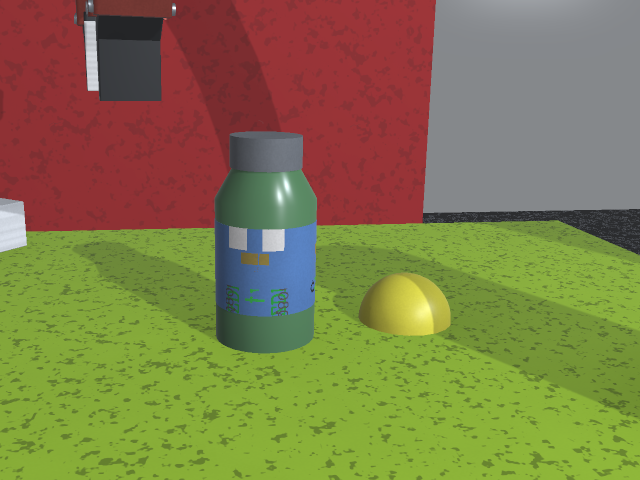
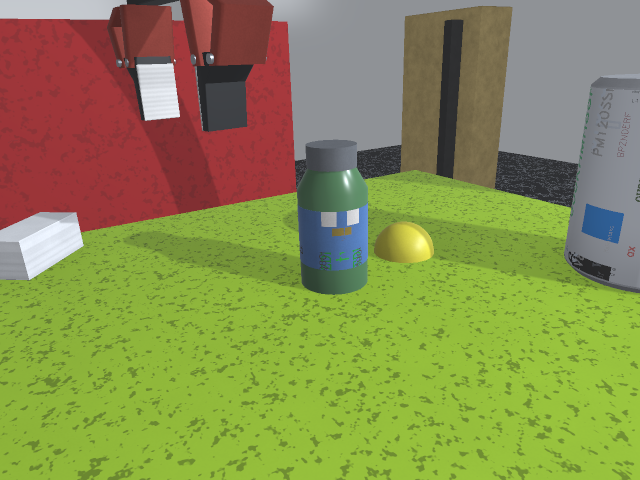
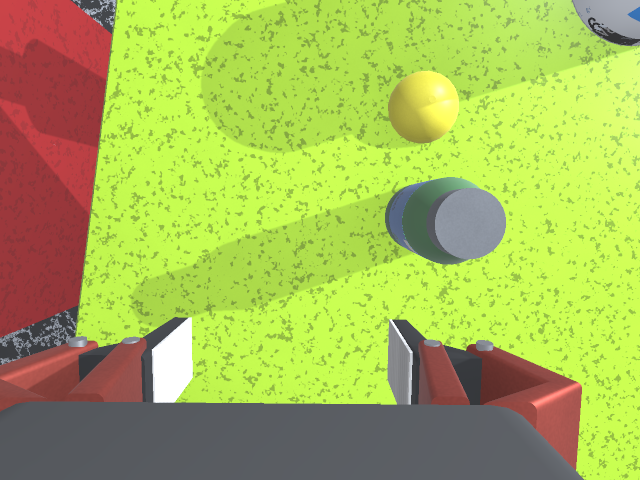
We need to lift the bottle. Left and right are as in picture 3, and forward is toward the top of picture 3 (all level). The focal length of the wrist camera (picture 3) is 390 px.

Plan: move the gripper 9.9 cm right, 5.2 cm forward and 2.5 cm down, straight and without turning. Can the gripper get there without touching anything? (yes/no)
no
